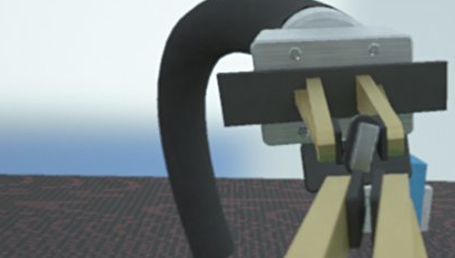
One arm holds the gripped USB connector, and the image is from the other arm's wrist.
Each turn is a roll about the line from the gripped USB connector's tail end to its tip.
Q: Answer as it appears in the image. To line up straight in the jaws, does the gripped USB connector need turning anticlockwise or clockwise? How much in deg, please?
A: 18° anticlockwise
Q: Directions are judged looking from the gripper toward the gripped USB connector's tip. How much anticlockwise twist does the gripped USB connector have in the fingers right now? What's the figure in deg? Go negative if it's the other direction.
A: 18
